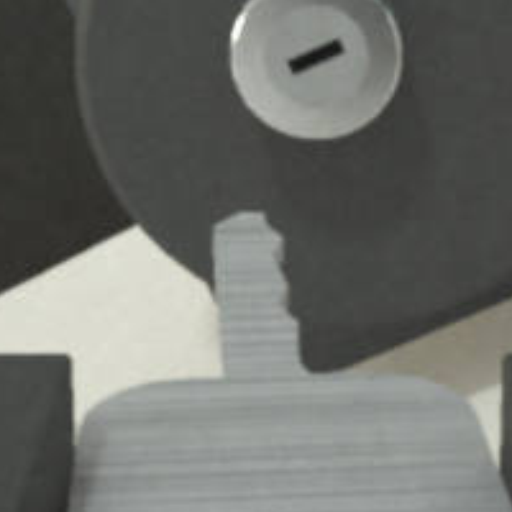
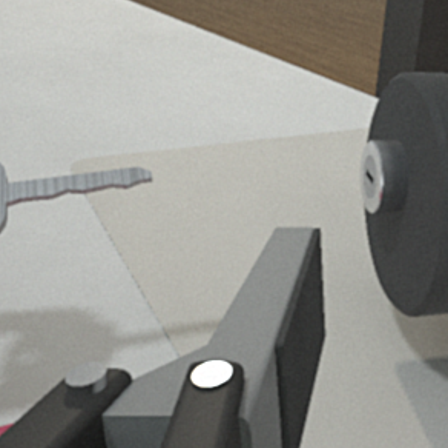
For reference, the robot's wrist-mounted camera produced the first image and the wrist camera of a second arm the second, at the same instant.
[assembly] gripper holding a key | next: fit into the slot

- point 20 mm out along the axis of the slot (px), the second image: (302, 178)
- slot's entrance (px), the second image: (369, 176)
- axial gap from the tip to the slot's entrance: 59 mm

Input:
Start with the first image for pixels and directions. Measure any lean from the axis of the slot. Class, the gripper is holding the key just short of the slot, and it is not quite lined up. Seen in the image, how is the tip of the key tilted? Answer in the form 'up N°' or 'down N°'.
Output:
up 3°

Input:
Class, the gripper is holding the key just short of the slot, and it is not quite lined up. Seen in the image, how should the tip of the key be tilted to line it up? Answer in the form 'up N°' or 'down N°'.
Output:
down 3°
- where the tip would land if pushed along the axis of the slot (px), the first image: (285, 76)
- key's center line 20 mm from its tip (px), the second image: (68, 187)

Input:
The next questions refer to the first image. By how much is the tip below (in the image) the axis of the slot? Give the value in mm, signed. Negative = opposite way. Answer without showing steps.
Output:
3

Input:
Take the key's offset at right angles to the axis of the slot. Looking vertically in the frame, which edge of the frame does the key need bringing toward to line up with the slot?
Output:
The top edge
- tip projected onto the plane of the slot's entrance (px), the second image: (365, 172)
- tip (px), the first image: (251, 222)
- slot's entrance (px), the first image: (315, 56)
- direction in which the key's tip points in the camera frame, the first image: [-0.09, -0.23, 0.97]
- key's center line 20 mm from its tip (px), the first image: (263, 313)
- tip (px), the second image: (152, 176)

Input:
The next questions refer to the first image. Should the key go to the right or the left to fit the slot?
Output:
It should go to the right.

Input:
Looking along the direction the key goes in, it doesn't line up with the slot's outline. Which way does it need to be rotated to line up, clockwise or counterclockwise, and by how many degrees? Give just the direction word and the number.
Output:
counterclockwise 25
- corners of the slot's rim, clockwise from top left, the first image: (286, 61), (338, 37), (345, 52), (293, 75)
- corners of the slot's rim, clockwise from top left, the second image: (366, 168), (373, 178), (372, 185), (366, 175)
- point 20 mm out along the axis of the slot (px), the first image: (310, 93)
